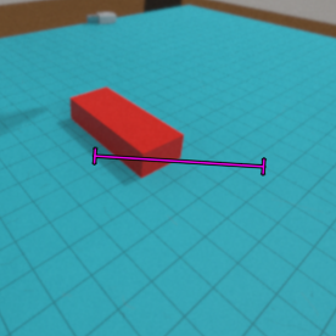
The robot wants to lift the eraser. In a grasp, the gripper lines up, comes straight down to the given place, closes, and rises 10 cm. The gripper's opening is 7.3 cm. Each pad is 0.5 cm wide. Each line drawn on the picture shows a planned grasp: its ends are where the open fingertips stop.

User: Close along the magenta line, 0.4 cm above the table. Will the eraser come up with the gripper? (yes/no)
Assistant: no
